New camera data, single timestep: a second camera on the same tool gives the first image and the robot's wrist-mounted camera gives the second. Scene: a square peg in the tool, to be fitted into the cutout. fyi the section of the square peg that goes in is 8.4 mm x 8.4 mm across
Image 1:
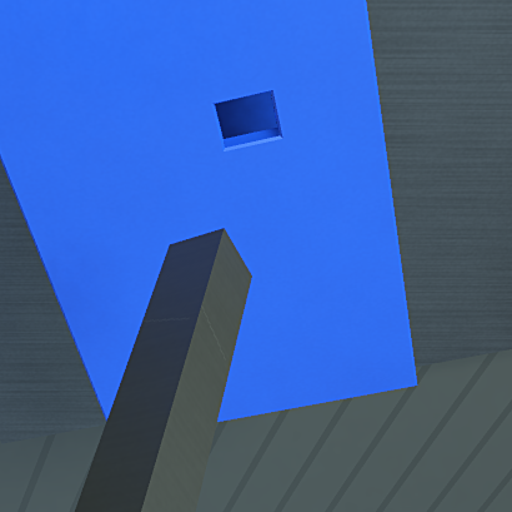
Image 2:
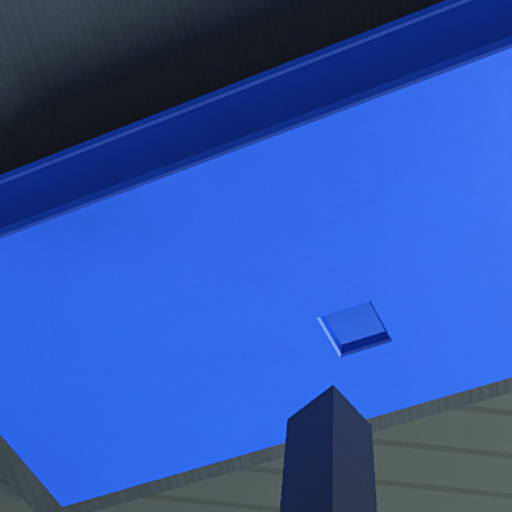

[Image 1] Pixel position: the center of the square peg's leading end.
(210, 260)
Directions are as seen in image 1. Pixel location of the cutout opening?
(247, 121)
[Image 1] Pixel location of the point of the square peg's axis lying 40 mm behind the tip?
(141, 492)
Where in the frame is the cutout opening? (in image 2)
(354, 329)
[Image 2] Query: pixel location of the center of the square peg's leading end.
(329, 422)
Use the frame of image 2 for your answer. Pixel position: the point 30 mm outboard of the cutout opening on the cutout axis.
(352, 468)
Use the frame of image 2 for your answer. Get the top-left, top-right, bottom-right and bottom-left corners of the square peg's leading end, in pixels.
(287, 419), (333, 384), (371, 426), (325, 459)
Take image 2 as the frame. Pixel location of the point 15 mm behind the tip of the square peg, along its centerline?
(329, 480)
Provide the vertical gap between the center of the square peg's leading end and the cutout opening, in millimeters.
29.1 mm
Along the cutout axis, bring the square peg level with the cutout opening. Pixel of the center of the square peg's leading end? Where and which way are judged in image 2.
(334, 290)
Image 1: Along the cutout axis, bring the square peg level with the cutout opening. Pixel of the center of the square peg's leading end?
(191, 132)
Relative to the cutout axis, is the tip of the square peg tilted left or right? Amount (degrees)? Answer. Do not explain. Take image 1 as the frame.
right, 15.3°
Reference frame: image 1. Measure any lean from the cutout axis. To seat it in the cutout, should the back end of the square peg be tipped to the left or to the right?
right
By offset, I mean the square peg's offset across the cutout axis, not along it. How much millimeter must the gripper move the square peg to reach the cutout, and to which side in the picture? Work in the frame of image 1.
8.9 mm to the right
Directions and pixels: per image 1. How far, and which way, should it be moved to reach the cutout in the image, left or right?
8.9 mm right
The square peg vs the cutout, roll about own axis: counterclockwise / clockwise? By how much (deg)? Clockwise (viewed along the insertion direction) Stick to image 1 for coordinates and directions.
counterclockwise, 16.3°
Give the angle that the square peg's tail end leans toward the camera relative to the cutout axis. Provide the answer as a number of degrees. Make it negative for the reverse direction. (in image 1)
7.7
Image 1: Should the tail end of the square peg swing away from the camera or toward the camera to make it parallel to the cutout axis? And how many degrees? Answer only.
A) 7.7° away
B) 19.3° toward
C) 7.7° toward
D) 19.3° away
A
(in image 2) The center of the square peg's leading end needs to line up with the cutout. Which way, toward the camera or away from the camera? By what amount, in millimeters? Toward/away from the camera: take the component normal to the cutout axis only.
away, 8.2 mm
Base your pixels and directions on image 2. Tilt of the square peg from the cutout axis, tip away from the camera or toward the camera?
away
